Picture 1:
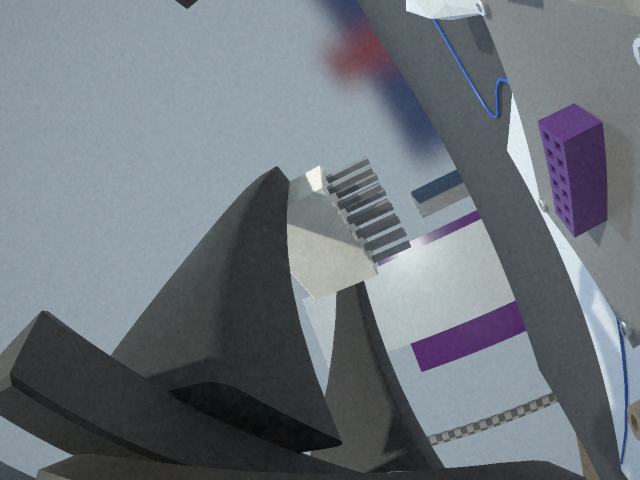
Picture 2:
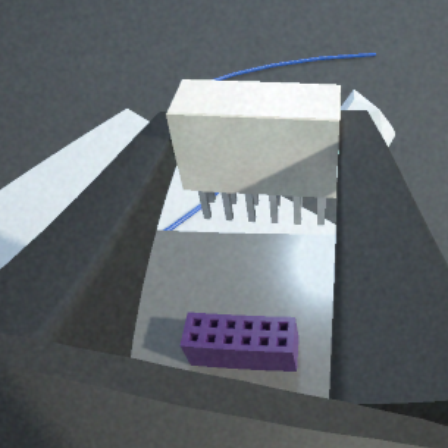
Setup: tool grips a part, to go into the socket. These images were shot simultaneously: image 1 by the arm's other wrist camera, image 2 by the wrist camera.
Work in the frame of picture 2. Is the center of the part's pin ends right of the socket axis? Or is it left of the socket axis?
Right

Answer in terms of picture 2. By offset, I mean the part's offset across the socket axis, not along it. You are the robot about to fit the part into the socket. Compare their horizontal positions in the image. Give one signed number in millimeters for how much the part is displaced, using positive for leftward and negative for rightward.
-14.2 mm

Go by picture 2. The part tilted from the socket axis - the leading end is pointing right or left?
Left

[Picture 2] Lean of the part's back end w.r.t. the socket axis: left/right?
Right

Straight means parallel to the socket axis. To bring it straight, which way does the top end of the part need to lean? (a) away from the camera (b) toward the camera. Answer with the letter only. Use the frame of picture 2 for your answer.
a

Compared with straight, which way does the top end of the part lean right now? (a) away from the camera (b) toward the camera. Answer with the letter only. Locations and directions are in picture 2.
b

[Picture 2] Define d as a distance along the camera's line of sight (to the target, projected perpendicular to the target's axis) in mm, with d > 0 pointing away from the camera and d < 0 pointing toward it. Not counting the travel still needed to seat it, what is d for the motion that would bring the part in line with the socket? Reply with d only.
-1.8

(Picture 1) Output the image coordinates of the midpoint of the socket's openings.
[559, 182]

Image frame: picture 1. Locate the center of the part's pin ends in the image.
[390, 203]

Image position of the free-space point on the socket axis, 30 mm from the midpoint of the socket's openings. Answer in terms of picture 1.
[460, 231]

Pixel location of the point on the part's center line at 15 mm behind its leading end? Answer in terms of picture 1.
[338, 228]

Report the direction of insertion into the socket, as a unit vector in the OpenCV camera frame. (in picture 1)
[0.84, -0.41, -0.35]

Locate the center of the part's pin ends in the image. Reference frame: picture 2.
[264, 211]

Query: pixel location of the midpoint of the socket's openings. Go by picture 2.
[237, 332]

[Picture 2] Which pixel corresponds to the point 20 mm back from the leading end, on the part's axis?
[258, 144]

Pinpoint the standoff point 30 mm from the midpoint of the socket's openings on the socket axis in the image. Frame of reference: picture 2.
[215, 267]

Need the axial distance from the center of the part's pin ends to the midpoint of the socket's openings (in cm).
4.31

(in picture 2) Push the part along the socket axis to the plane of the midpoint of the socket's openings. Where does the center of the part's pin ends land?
[284, 315]

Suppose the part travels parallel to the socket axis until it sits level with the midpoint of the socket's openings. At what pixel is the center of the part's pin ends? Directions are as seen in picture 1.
[539, 130]

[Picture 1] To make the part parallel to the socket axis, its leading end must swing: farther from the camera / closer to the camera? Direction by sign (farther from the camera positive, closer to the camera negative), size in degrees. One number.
-4

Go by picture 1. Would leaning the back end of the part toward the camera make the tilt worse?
Yes

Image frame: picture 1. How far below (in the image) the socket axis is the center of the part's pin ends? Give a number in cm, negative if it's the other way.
-1.39

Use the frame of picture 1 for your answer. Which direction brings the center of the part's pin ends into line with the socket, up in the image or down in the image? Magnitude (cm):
1.39 cm down
